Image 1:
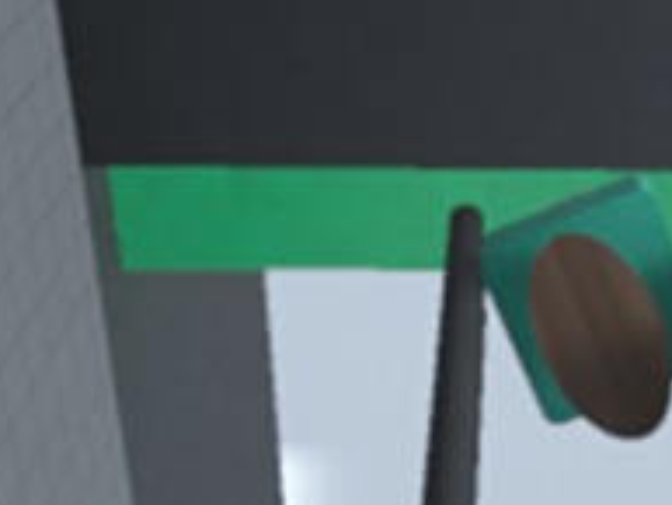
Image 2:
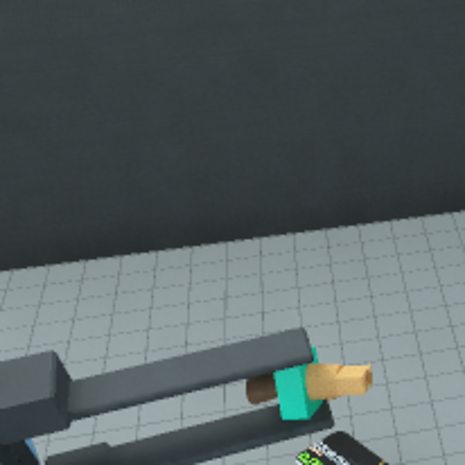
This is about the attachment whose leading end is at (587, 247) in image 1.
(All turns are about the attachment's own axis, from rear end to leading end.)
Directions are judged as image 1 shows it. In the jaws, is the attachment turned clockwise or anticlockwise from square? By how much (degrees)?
23° anticlockwise
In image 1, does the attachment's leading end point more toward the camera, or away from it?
away
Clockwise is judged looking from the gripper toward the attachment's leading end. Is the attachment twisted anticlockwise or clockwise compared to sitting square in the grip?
anticlockwise
